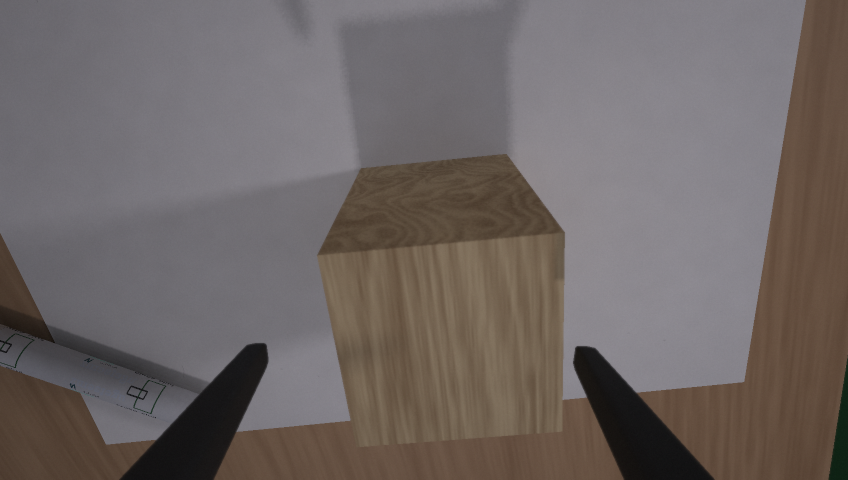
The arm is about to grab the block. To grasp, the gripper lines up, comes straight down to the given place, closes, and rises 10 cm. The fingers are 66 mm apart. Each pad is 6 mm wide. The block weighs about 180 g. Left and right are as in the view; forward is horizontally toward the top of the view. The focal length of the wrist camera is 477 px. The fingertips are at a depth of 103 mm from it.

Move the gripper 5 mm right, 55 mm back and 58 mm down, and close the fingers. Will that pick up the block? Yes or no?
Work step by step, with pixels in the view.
Open fingertips: (346, 382) and (523, 383)
Their height above the table: 45 mm
Way in: clear.
Between the pads: nothing. They close 7 mm to the side of it.
Answer: No

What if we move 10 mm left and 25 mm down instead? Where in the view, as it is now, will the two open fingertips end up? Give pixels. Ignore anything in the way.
(256, 296) and (507, 298)

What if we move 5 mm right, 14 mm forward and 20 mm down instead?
(307, 256) and (579, 259)

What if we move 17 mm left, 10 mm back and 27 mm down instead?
(241, 323) and (481, 325)
